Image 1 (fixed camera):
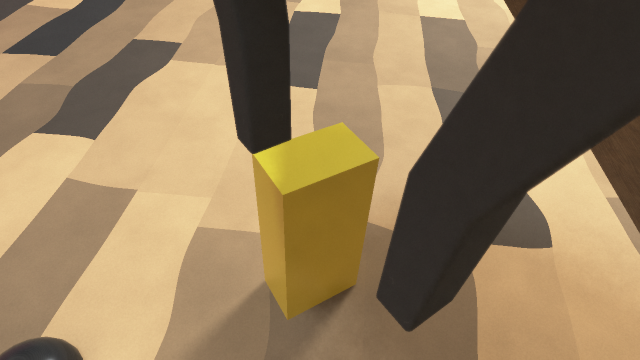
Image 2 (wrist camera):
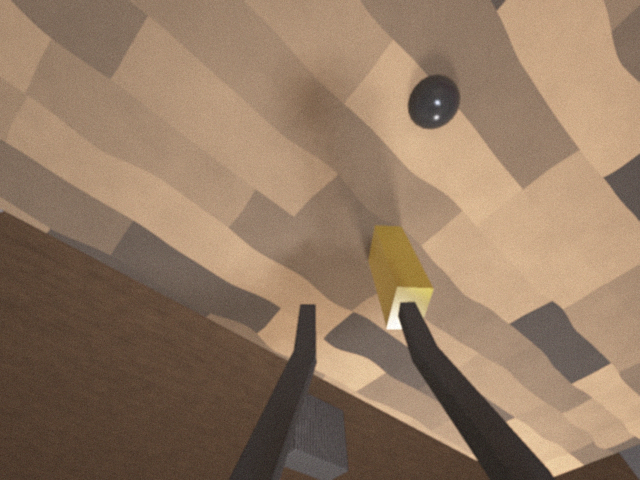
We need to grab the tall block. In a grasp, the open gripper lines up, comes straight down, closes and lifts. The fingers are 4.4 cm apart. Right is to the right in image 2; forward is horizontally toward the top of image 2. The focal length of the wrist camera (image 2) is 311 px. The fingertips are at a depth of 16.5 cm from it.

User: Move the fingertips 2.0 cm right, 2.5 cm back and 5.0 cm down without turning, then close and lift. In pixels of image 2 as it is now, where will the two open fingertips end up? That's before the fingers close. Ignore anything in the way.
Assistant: (342, 286) and (404, 285)

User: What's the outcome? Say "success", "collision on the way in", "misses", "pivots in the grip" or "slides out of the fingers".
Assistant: collision on the way in
